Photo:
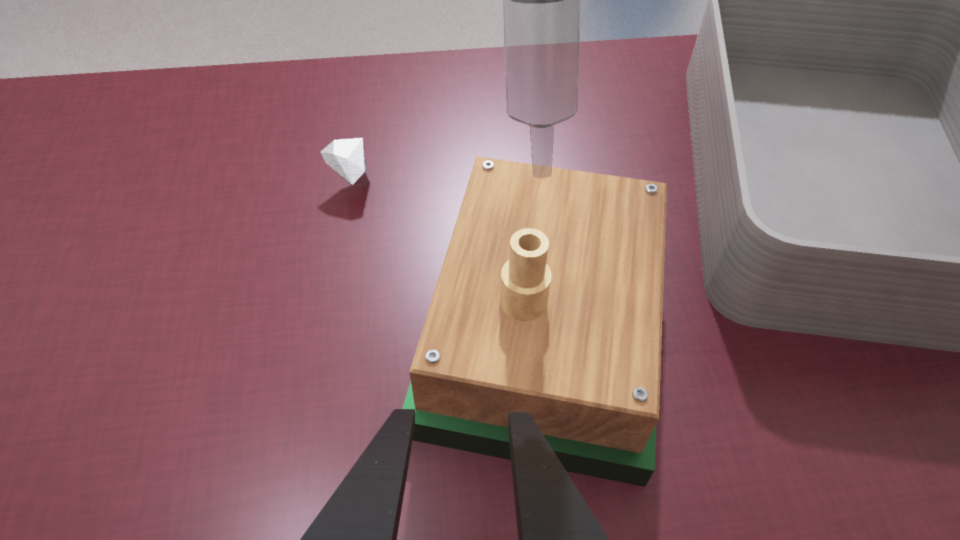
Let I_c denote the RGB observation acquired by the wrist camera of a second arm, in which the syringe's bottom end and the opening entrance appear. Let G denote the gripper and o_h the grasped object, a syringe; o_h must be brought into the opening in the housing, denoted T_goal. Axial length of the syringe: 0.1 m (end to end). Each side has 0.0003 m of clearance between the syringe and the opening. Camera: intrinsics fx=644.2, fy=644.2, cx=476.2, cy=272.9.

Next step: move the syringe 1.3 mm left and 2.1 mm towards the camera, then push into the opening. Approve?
No. That move goes the wrong way. Tilt the syringe's upper end 6 degrees right and 14 degrees towards the camera, pivoting on its bottom. Move the syringe 1.3 mm left and 2.1 mm away from the camera. Then slide it straight in.

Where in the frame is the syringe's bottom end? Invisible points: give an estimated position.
(542, 174)

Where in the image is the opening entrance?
(529, 242)

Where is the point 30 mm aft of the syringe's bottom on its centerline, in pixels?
(541, 44)

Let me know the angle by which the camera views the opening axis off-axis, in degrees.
41 degrees

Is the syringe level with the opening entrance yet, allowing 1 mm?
No

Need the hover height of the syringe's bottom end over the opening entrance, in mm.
26.9 mm

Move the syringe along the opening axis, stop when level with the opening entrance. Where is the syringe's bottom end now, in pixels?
(533, 248)
